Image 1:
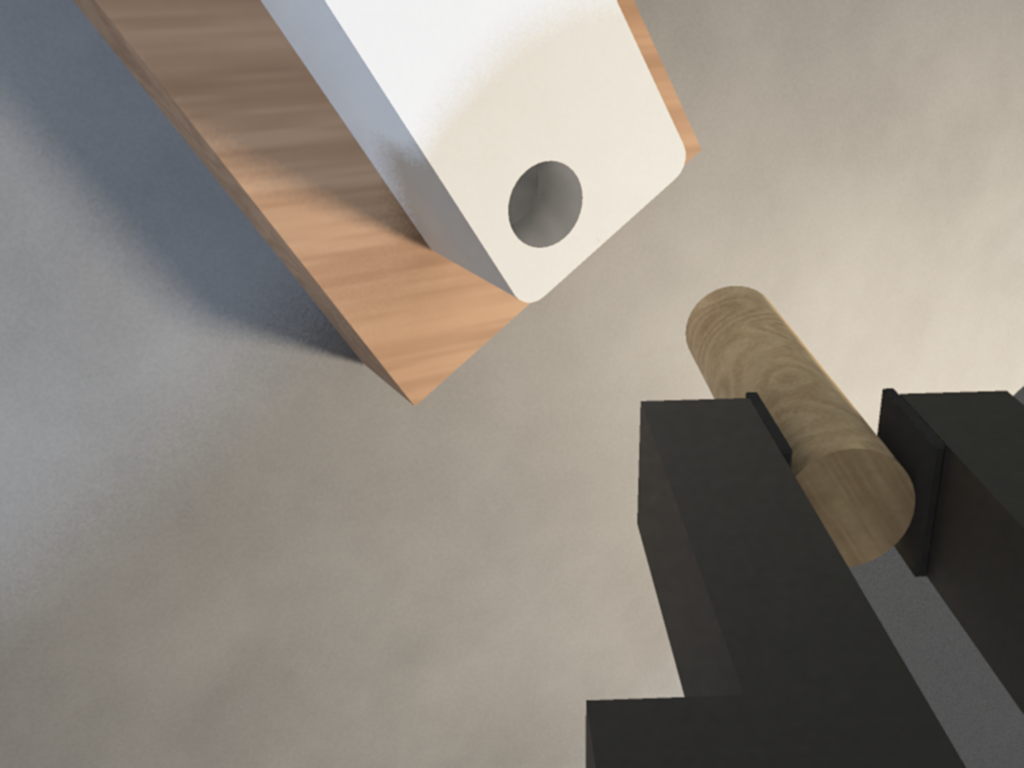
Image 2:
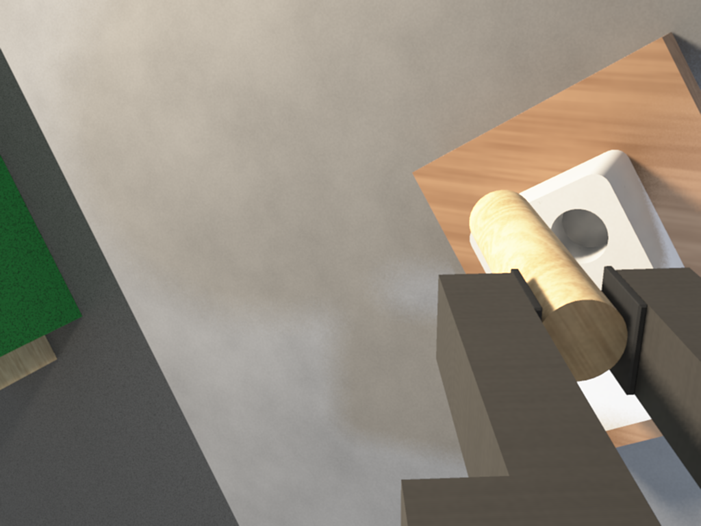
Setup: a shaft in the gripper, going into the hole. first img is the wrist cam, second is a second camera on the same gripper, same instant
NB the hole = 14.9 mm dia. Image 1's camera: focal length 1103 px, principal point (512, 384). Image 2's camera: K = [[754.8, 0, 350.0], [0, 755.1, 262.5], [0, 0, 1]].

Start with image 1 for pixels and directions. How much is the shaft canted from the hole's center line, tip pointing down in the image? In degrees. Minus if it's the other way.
-11
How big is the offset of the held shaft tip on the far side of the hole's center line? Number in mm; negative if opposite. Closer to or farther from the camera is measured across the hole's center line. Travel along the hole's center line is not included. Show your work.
Image 1: tip at (732, 330), hole at (546, 204)
Image 2: tip at (501, 220), hole at (578, 236)
Let g be the gap along the axis, d the offset away from image 1's camera, and s the offset downward in image 1
s ≈ 6.2 mm
In image 1 it looks 33.5 mm out along the axis: 0.58 g + 0.82 d - 0.02 s = 33.5
In image 2 it looks -15.6 mm across the axis (right is positive): -1.0 d + 0.01 s = -15.6
Solving: g = 35.8 mm, d = 15.7 mm
=> 15.7
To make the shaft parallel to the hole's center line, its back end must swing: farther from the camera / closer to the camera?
farther
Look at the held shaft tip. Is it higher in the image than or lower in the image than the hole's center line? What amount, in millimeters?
6.2 mm lower
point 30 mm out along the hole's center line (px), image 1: (654, 250)
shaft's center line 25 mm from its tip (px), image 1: (773, 393)
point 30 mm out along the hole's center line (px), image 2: (552, 273)
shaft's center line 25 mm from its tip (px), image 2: (529, 263)
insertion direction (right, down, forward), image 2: [0.45, -0.31, 0.83]
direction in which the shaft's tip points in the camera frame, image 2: [-0.03, -0.38, 0.92]
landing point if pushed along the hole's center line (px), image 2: (541, 184)
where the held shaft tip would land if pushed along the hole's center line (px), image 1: (597, 267)
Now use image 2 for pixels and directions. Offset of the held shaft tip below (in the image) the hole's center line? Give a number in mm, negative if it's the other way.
-12.8
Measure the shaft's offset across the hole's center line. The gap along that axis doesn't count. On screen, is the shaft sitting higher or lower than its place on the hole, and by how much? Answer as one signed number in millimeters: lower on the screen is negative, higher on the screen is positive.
+12.8 mm
